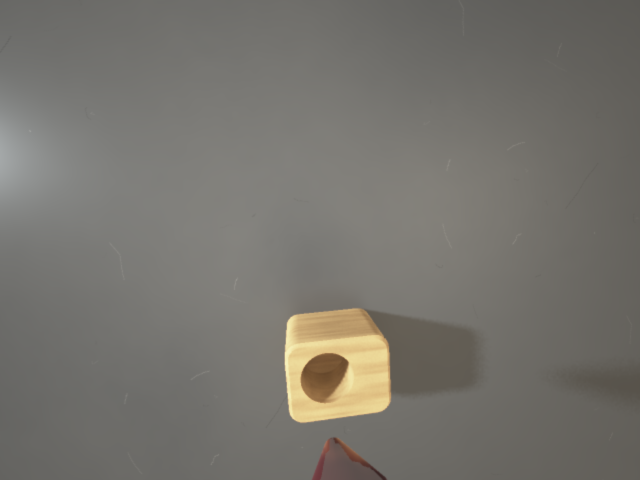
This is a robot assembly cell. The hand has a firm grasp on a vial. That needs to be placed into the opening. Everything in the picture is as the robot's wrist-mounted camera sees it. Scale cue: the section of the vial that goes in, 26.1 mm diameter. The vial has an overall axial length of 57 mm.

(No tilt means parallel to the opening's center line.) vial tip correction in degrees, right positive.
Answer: 3.2

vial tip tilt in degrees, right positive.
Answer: -3.2

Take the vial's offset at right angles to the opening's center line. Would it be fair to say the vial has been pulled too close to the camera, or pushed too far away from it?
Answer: pulled

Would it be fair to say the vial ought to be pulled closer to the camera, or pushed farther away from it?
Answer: pushed

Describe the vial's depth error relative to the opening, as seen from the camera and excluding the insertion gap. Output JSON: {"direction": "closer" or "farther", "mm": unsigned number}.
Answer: {"direction": "closer", "mm": 5.0}

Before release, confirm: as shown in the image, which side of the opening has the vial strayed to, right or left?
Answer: Left

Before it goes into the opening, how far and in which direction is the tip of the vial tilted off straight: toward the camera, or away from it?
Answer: 7.4° away from the camera
